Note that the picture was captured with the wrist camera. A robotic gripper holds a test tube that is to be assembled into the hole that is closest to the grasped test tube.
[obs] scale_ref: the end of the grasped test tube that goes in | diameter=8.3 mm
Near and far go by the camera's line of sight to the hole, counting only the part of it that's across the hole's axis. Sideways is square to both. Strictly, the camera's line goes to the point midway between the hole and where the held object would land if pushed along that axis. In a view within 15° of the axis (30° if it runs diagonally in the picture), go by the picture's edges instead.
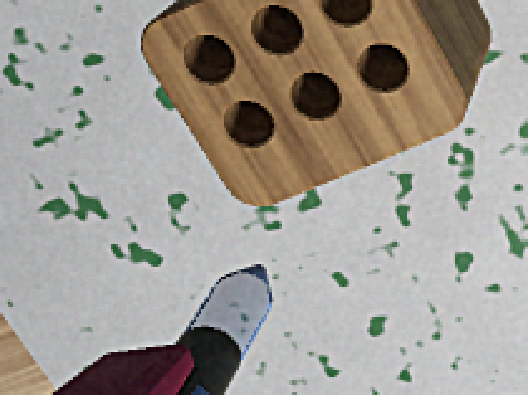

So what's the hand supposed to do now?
It's lined up and straight, so push it straight in.
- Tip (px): [258, 270]
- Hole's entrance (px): [382, 67]
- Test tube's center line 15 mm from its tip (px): [223, 328]
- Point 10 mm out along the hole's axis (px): [372, 84]
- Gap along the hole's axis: 8.65 cm
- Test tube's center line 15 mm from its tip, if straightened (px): [224, 328]
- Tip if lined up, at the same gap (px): [259, 274]
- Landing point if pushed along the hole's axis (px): [382, 64]
